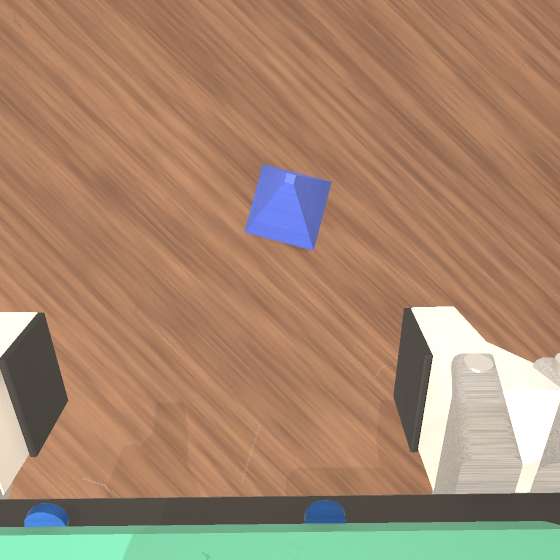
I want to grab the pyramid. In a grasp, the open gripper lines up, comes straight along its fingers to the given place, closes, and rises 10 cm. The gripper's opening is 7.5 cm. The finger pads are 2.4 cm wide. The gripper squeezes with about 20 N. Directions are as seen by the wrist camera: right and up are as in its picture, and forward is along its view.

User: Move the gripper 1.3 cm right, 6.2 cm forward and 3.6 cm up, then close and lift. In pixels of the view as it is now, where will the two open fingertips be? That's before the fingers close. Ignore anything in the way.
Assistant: (176, 225) and (393, 222)

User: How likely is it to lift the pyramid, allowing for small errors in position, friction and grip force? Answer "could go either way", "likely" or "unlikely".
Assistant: could go either way

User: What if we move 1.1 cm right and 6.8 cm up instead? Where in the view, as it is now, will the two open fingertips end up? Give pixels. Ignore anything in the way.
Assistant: (105, 49) and (446, 45)
